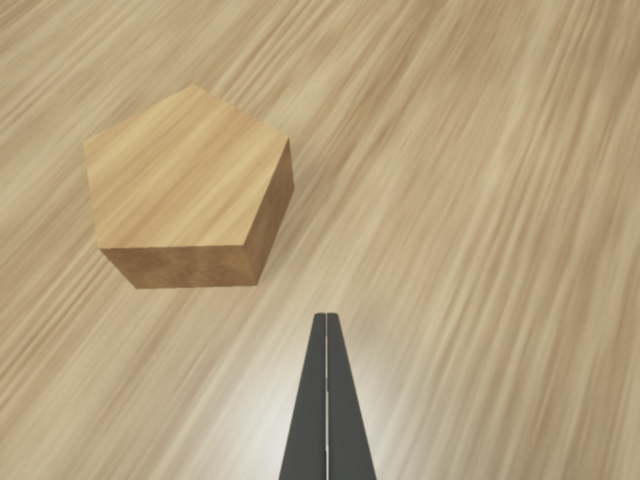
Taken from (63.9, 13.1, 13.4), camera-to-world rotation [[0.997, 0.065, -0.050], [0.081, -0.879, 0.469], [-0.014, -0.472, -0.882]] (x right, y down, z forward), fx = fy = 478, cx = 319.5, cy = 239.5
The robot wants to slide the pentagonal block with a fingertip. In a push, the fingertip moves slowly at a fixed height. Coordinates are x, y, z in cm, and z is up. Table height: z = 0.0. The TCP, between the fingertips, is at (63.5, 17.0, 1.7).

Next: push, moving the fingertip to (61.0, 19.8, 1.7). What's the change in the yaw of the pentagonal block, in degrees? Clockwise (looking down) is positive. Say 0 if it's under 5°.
0

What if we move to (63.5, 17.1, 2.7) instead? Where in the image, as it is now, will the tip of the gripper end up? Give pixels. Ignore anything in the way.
(326, 306)

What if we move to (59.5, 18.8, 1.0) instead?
(190, 260)

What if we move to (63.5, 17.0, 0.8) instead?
(326, 335)

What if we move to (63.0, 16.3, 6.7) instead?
(289, 261)

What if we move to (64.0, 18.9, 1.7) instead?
(348, 258)

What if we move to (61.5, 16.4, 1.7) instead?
(244, 339)
